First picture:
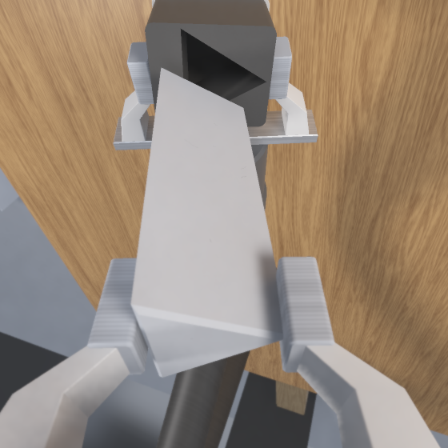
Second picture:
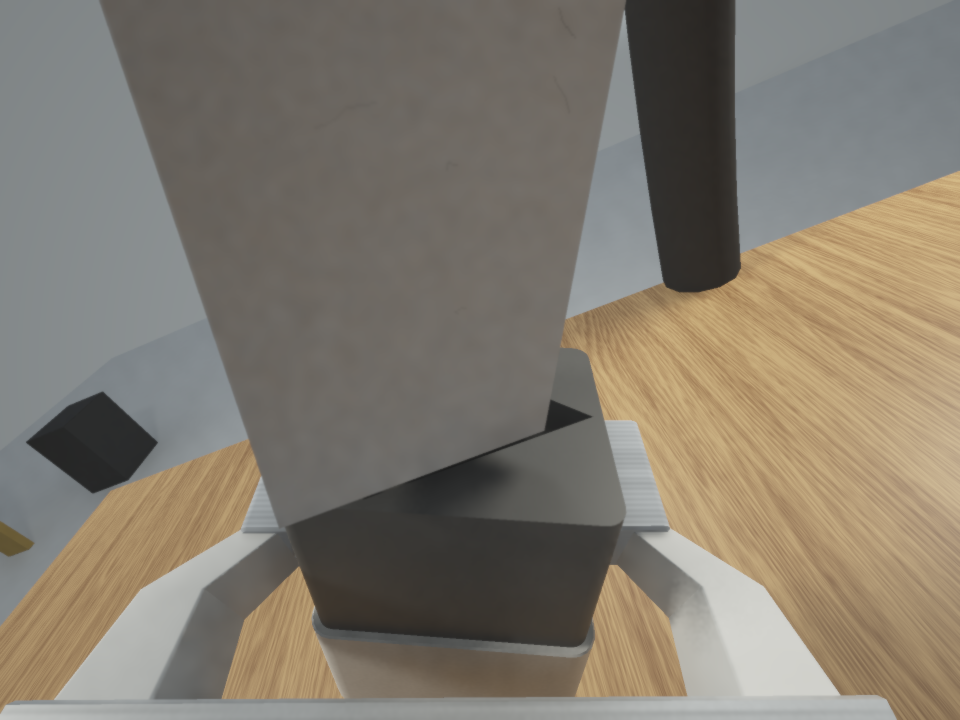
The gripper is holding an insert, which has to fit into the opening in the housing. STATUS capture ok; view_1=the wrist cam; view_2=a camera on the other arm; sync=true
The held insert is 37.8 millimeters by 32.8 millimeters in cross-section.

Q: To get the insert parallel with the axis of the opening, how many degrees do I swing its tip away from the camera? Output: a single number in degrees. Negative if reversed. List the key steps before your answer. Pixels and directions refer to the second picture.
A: Tip at [401, 428]
30 mm back along its center line: [388, 236]
If it were straight, that would be at [379, 235]
The difference has a component of 1.2 px closer to the camera
At about 2.95 px/mm, that's 1.2 / 2.95 = 0.4 mm
Its rear end leans asin(0.4 / 30) = 1° that way, so its tip points farther from the camera
So: -1
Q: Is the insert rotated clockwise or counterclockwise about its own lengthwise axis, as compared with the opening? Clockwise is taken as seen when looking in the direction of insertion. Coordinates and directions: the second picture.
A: counterclockwise
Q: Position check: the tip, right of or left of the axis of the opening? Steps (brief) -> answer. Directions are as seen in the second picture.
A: Tip at [401, 428], opening at [460, 409]
Gap along the axis ≈ 4.8 mm
Pushed straight in, it lands at [403, 450]
Its miss has a component of 58.7 px left
Scale that way ≈ 5.97 px/mm
Offset = 58.7 / 5.97 = 9.8 mm
So: left
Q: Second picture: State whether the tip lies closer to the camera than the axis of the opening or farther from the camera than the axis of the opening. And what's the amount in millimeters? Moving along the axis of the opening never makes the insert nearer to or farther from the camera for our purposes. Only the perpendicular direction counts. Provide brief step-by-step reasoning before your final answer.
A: The second picture: tip at [401, 428], opening at [460, 409]
The first picture: tip at [192, 108], opening at [211, 80]
Let g be the gap along the axis, d the offset away from the second picture's camera, and s the offset to the right in the second picture
s ≈ -9.8 mm
In the second picture it looks -2.7 mm out along the axis: 0.76 g + 0.65 d + 0.05 s = -2.7
In the first picture it looks 11.4 mm out along the axis: 0.43 g - 0.89 d - 0.16 s = 11.4
Solving: g = 4.6 mm, d = -8.8 mm
So: closer, 8.8 mm
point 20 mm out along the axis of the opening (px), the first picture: [211, 104]
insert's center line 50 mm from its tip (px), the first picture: [193, 186]
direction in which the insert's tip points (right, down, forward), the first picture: [-0.08, -0.71, 0.70]
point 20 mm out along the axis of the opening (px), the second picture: [459, 309]
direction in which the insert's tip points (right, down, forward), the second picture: [-0.06, 0.82, 0.57]
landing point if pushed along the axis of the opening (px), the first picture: [193, 102]
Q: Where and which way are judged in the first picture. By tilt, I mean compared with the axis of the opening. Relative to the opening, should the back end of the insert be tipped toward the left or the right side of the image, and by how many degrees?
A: Toward the left side, 2 degrees
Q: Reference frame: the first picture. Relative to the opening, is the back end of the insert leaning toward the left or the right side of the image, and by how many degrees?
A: Toward the right side, 2 degrees
